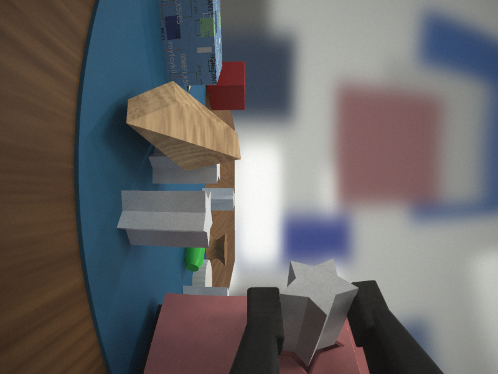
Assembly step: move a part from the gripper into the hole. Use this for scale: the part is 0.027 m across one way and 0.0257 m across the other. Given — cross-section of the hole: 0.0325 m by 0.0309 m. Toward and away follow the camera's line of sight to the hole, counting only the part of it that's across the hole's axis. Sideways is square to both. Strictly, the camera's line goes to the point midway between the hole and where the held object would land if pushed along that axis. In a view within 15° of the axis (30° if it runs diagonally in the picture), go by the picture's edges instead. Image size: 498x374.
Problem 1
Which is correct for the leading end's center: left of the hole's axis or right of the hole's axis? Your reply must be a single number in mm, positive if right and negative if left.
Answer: 0
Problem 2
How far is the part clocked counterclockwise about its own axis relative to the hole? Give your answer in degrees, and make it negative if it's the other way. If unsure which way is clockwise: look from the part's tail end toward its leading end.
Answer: 0
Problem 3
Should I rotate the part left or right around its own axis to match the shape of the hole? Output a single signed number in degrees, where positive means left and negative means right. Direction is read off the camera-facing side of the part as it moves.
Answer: 0
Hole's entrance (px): [303, 339]
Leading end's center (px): [303, 339]
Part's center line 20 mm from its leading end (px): [310, 313]
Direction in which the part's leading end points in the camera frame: [0.01, 0.89, 0.45]
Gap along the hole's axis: 0 mm
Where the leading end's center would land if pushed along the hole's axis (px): [303, 339]
